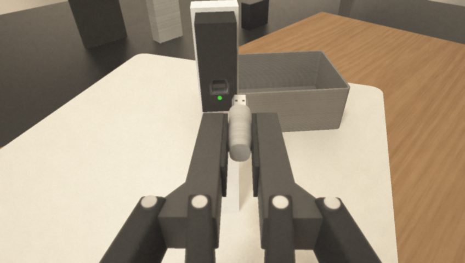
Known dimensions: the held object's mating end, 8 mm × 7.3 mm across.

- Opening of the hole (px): (219, 86)
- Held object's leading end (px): (239, 100)
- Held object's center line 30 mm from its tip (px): (239, 138)
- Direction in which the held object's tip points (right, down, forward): [0.02, -0.63, 0.78]
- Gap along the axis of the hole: 4.5 mm
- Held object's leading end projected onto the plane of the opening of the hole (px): (239, 95)
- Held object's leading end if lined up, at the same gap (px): (219, 91)

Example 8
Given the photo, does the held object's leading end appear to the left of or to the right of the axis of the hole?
Right

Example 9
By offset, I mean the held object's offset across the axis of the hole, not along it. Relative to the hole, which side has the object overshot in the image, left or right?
Right

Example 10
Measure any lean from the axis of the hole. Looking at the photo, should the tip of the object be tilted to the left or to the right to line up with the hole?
To the left.

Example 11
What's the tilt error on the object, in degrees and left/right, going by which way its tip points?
5° right

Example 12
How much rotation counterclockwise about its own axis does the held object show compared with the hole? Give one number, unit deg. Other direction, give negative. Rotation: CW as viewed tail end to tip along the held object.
0

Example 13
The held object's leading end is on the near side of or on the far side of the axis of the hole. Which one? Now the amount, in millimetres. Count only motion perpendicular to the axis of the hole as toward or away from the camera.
Far side, 6.9 mm

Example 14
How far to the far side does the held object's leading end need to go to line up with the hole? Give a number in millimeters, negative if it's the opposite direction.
-6.9
